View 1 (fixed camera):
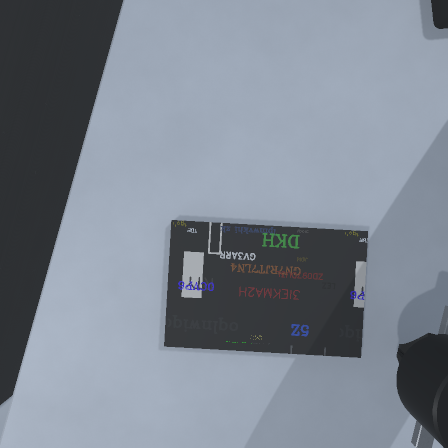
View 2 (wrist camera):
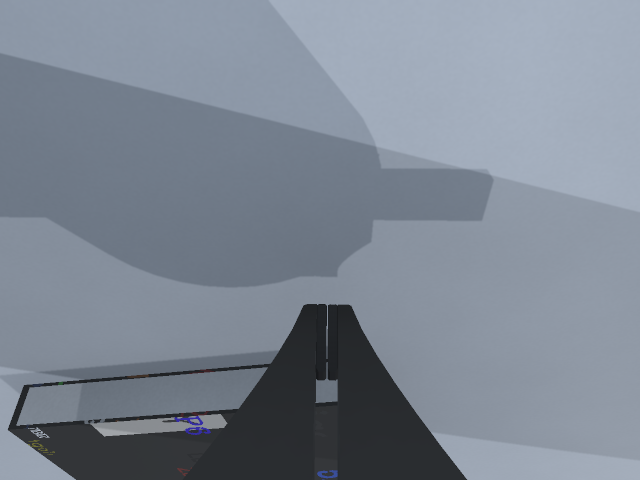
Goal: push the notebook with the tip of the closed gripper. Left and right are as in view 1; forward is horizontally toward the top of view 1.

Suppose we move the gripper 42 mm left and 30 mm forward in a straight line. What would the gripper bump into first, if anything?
The notebook
